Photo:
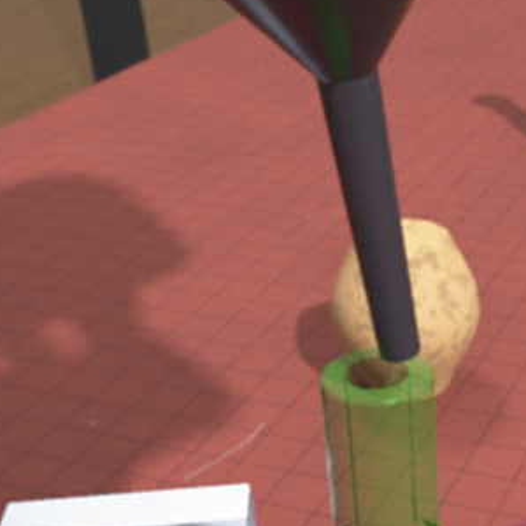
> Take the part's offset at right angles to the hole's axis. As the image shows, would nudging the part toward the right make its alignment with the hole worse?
Yes

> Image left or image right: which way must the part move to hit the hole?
Image left

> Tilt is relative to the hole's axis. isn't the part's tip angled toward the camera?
no

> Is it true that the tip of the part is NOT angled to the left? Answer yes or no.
yes

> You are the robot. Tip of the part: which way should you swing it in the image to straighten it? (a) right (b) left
b

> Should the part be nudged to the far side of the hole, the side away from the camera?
Yes

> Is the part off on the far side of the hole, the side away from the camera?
No
